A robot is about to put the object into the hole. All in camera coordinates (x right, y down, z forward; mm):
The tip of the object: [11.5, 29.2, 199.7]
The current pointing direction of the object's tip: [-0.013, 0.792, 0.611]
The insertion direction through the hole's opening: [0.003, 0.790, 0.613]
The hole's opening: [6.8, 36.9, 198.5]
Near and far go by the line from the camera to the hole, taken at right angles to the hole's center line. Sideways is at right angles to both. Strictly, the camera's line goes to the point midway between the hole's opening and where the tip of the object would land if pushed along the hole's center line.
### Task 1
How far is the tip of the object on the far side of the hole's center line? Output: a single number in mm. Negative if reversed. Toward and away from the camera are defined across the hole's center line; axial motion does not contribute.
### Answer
6
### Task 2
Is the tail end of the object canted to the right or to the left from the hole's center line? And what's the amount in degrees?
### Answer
1° right
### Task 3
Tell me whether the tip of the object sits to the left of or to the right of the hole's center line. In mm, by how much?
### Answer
4 mm right
